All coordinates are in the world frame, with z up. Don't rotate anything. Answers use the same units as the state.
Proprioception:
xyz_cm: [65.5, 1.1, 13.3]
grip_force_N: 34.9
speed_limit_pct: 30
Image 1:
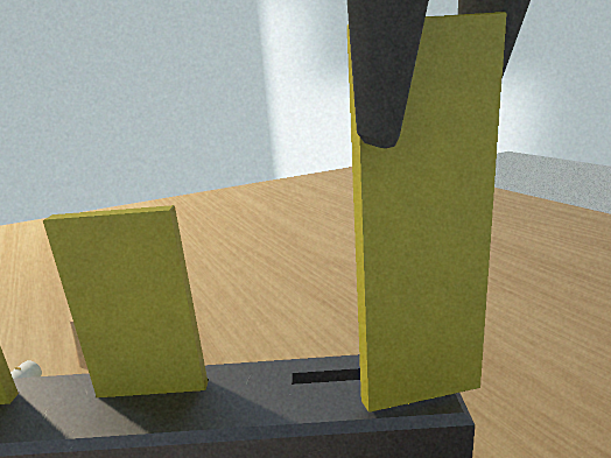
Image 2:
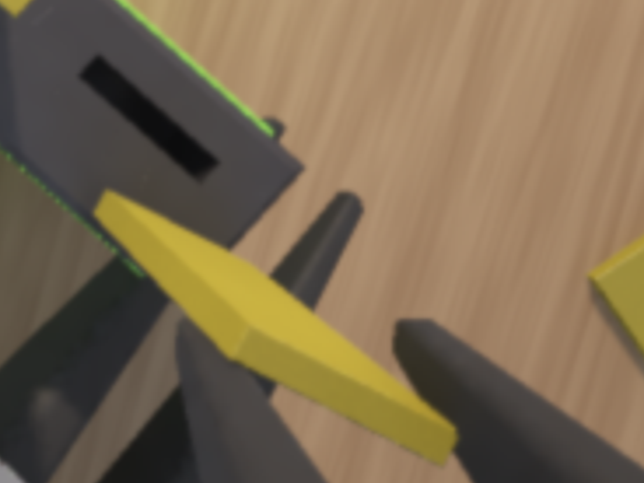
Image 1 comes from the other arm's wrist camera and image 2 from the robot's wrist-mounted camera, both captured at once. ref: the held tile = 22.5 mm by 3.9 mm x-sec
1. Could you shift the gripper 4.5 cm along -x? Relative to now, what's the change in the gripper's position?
[-4.5, 0.0, 0.0]
